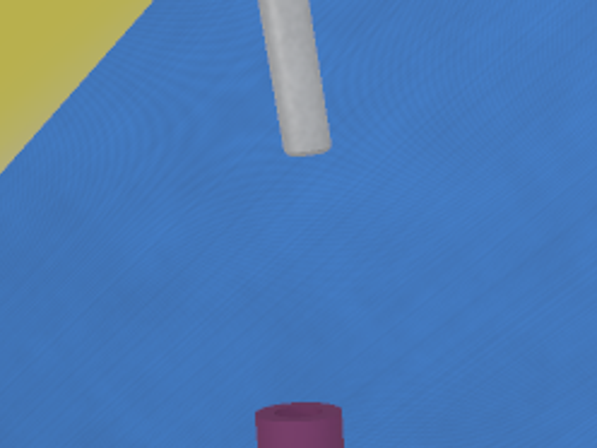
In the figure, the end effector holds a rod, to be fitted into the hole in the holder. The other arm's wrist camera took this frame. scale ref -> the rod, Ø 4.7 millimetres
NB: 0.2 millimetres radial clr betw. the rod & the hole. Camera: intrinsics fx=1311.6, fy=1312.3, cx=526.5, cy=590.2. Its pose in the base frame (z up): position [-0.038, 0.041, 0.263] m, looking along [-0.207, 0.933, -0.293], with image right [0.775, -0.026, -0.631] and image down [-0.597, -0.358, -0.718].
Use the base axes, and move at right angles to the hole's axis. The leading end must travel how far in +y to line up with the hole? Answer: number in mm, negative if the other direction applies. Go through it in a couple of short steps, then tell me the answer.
Move right ≈ -2.7 mm, along [0.77, 0.14, -0.62]
Move away from the camera ≈ -0.6 mm, along [-0.11, 0.99, 0.09]
y: -2.7 × 0.14 + -0.6 × 0.99 = -1.0 mm
Final answer: -1.0

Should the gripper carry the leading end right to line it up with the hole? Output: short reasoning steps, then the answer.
Leading end at (308,153), hole at (298,411)
Gap along the axis ≈ 25.8 mm
Pushed straight in, it lands at (324,409)
Its miss has a component of 26.1 px right
Scale that way ≈ 9.57 px/mm
Offset = 26.1 / 9.57 = 2.7 mm
Final answer: no

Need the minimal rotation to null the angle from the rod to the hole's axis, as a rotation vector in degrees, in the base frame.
[-4, 6, 3]

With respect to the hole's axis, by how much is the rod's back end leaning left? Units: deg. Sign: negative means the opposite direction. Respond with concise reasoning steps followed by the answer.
Leading end at (308,153)
10 mm back along its center line: (290,44)
If it were straight, that would be at (301,43)
The difference has a component of 11.2 px left
At about 10.55 px/mm, that's 11.2 / 10.55 = 1.1 mm
Its back end leans asin(1.1 / 10) = 6° that way, so its leading end points right
Final answer: 6

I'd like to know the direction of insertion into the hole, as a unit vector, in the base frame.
[-0.63, 0.00, -0.78]

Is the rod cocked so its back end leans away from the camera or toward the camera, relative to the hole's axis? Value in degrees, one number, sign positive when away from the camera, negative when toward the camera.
-4
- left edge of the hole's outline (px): (274,412)
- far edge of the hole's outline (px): (298,406)
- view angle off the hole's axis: 77°
